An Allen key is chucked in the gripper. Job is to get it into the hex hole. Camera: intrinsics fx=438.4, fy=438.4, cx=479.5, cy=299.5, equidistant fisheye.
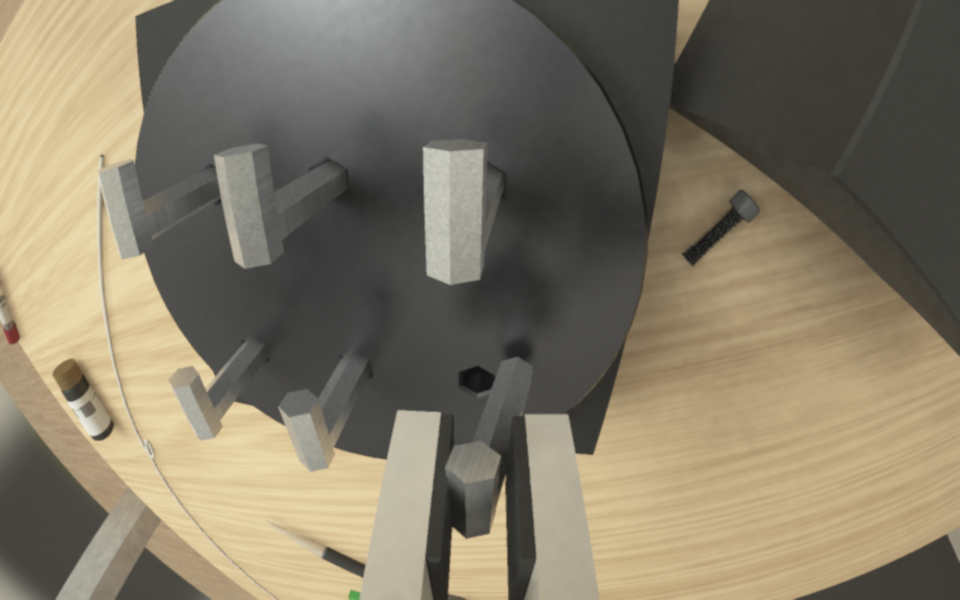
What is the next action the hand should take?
Swing the Allen key's rear end 7° right, pivoting on its leading end. Shift the Allen key 8.3 mm left and 8.1 mm to the far side. Then slide it straight in.
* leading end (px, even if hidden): (517, 369)
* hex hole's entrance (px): (477, 382)
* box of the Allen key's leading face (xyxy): [503, 357, 531, 380]
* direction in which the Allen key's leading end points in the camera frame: [0.26, -0.50, 0.83]
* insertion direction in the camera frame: [0.13, -0.51, 0.85]
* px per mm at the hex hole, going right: 4.3
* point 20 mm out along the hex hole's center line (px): (463, 447)
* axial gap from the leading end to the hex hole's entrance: 3.1 mm
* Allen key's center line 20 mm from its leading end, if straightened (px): (509, 440)
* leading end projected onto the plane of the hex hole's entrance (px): (517, 360)
